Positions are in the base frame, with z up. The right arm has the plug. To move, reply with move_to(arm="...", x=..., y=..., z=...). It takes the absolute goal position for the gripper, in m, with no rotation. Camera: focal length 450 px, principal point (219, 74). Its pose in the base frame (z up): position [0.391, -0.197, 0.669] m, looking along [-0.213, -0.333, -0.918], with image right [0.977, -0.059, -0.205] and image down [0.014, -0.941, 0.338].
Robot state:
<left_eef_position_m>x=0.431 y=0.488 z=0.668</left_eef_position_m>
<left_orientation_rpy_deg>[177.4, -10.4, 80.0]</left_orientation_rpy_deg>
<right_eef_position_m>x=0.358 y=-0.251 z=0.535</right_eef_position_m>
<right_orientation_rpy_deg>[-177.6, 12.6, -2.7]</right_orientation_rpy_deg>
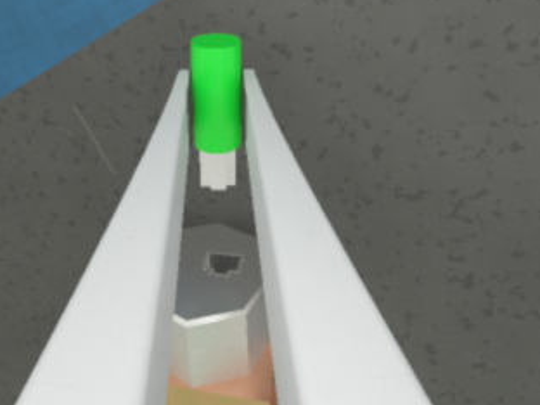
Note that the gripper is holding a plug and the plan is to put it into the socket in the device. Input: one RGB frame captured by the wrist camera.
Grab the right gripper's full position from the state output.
x=0.358 y=-0.251 z=0.535
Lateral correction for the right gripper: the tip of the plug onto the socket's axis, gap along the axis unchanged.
move_to(arm="right", x=0.358, y=-0.251, z=0.536)
